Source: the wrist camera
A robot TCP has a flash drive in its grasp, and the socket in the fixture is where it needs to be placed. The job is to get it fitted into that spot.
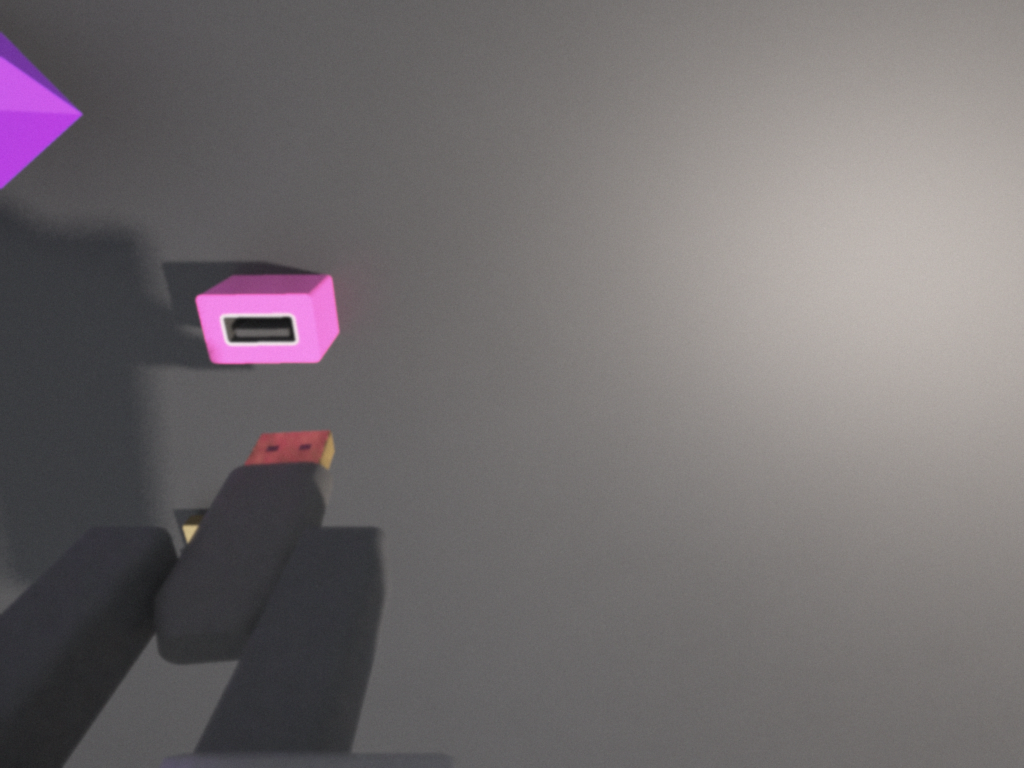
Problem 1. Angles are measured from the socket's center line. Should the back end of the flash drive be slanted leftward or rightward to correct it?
It should be slanted leftward.
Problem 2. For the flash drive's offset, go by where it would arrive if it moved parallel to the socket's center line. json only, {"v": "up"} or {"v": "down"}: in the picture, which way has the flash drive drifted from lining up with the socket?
{"v": "down"}
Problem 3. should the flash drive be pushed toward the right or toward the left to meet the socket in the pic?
toward the left
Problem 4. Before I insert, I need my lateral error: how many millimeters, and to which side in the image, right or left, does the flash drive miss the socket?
8.2 mm, right
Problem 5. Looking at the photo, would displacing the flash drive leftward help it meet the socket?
Yes
